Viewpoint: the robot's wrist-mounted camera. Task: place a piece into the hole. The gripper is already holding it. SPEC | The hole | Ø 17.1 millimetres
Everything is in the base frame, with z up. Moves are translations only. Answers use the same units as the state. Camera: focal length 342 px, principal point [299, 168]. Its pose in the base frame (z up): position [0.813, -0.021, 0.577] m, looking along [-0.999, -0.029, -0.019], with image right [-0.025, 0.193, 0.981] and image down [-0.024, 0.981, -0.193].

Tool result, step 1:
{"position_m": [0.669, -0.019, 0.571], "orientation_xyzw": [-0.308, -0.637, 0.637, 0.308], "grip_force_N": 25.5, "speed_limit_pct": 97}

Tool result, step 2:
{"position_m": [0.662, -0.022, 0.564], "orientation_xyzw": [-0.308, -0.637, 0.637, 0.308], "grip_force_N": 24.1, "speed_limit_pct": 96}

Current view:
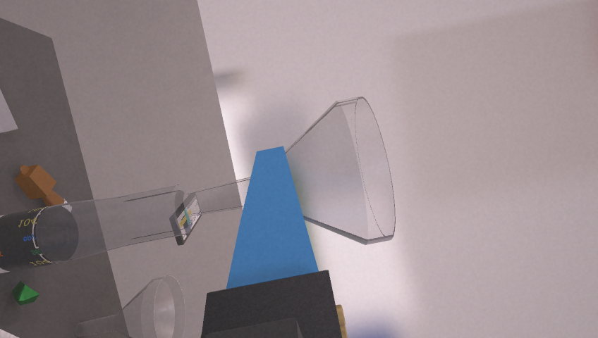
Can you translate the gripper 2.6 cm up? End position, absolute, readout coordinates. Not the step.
[0.662, -0.022, 0.590]

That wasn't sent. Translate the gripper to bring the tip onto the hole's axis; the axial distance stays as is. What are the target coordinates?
[0.662, -0.020, 0.564]

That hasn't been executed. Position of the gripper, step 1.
[0.669, -0.019, 0.571]
